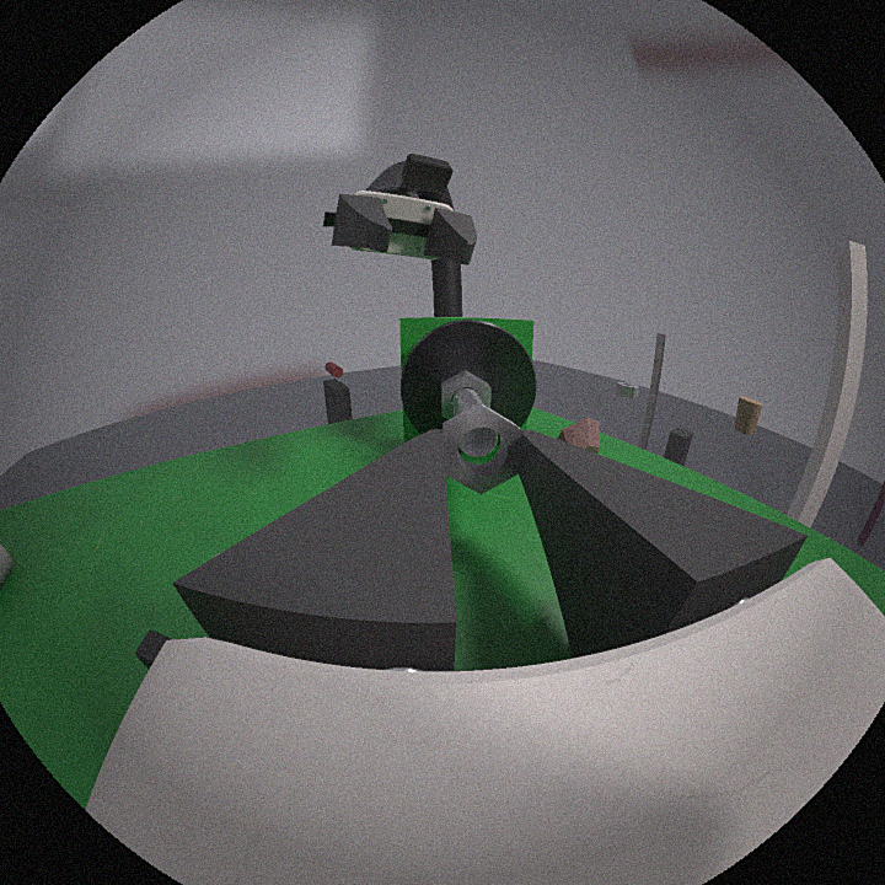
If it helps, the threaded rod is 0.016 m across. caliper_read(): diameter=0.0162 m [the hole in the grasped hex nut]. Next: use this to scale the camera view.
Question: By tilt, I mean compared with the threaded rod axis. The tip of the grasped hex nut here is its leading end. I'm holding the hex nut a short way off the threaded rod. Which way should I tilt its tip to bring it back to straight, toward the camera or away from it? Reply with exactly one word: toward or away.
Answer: toward
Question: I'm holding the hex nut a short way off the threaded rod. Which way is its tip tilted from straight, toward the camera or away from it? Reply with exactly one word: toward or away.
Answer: away
